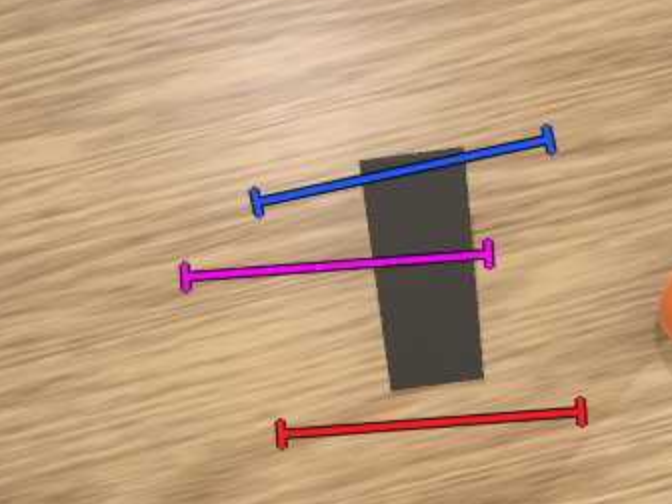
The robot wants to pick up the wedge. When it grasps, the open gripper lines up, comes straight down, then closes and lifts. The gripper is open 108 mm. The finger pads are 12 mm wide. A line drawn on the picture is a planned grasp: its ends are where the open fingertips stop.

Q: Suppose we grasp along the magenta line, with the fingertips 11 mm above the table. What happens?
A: It's held firmly, and lifts cleanly.
